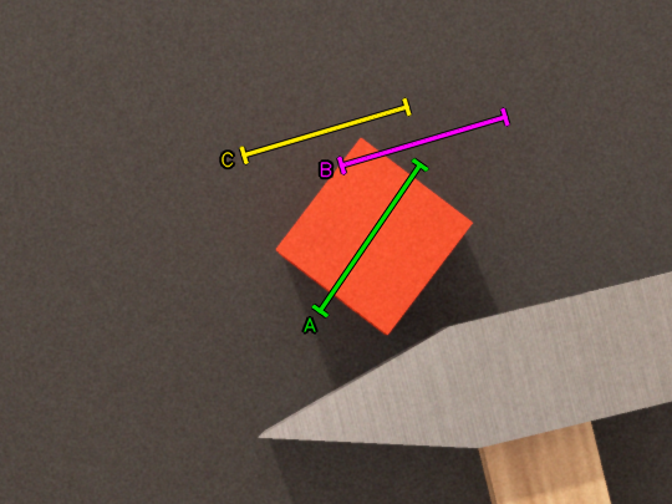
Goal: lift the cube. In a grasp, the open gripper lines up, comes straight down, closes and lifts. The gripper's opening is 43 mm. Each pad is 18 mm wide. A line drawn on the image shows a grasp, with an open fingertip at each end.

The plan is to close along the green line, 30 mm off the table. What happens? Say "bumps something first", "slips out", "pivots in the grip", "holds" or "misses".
holds
